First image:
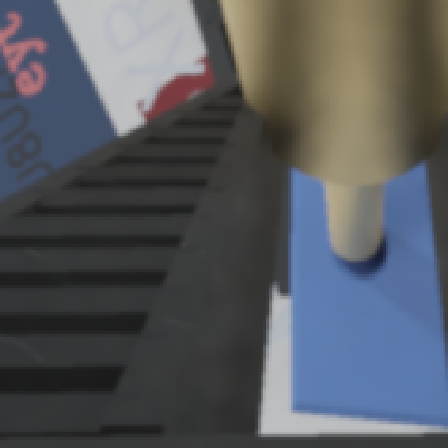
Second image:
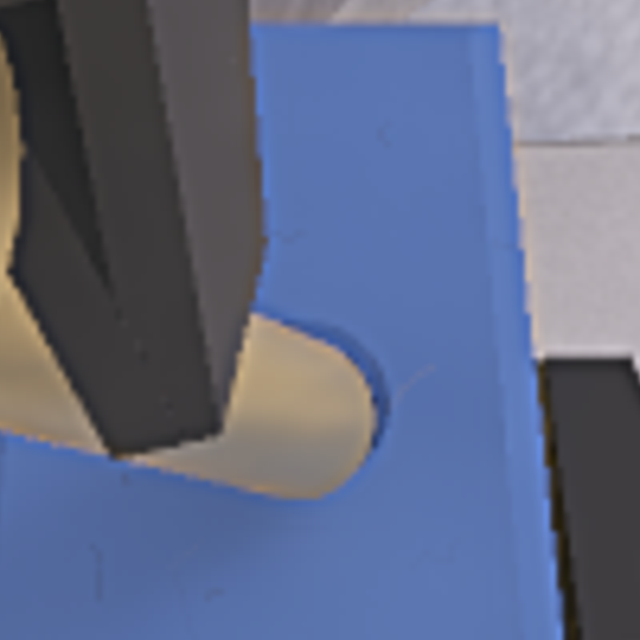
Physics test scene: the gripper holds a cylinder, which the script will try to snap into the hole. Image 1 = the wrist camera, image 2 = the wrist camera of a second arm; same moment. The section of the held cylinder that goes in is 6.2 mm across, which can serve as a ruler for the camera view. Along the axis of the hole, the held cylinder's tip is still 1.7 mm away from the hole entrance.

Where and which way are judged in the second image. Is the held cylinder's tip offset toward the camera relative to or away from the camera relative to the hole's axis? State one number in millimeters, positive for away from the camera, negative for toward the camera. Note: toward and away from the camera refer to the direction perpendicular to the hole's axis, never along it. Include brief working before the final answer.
The second image: tip at [301, 419], hole at [297, 400]
The first image: tip at [355, 236], hole at [361, 249]
Let g be the gap along the axis, d the offset away from the second image's camera, and s the offset to the right in the second image
s ≈ 0.2 mm
In the second image it looks -0.7 mm out along the axis: 0.49 g + 0.87 d = -0.7
In the first image it looks -1.8 mm across the axis (down is positive): 0.96 d - 0.29 s = -1.8
Solving: g = 1.8 mm, d = -1.8 mm
Final answer: -1.8

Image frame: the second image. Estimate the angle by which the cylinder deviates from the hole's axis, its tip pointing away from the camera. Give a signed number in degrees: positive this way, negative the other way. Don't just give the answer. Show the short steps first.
Tip at [301, 419]
20 mm back along its center line: [103, 352]
If it were straight, that would be at [309, 127]
The difference has a component of 188.3 px toward the camera
At about 25.46 px/mm, that's 188.3 / 25.46 = 7.4 mm
Its back end leans asin(7.4 / 20) = 22° that way, so its tip points away from the camera
Final answer: +22
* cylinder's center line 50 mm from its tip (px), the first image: [353, 54]
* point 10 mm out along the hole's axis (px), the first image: [328, 257]
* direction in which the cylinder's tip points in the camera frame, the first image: [-0.01, 0.36, 0.93]
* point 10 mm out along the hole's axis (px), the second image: [301, 268]
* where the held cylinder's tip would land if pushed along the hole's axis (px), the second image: [300, 440]
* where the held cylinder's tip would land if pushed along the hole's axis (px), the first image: [360, 235]
